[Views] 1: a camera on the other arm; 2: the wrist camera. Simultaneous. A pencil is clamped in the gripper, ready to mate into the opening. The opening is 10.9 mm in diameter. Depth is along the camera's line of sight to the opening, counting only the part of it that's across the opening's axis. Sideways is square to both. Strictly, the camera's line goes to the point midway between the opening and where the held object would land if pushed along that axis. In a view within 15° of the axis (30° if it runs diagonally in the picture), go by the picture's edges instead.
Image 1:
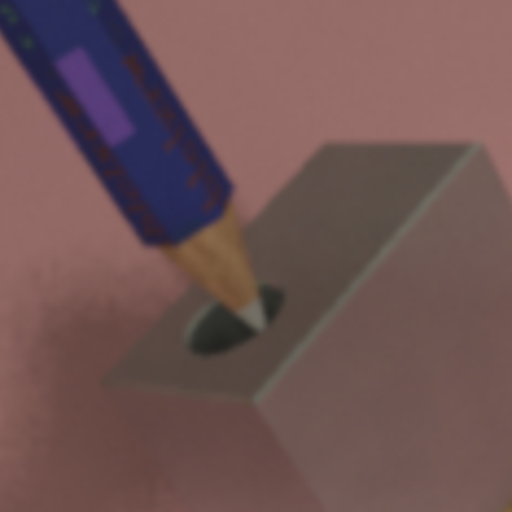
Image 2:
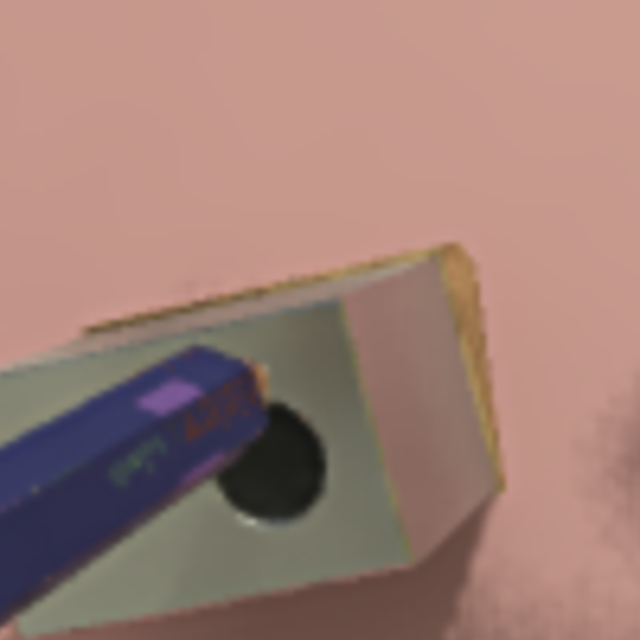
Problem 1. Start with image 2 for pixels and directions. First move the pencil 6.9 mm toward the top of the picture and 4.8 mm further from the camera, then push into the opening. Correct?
No. That move goes the wrong way. Shift the pencil 6.9 mm toward the bottom of the picture and 4.8 mm further from the camera. Then guide it straight in.
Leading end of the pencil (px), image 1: [261, 327]
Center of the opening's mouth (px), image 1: [234, 317]
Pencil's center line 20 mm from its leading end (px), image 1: [152, 160]
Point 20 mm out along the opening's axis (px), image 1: [132, 158]
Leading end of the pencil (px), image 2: [264, 372]
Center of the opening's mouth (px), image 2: [266, 463]
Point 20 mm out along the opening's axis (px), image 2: [188, 511]
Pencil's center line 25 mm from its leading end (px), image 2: [162, 435]
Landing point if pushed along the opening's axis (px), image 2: [271, 368]
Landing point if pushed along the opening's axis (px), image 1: [270, 341]
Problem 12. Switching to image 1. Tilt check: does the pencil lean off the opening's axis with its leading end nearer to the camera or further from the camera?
Nearer
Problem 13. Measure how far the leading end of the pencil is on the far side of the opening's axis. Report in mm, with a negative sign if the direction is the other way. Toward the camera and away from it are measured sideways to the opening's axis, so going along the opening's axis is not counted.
-8.3
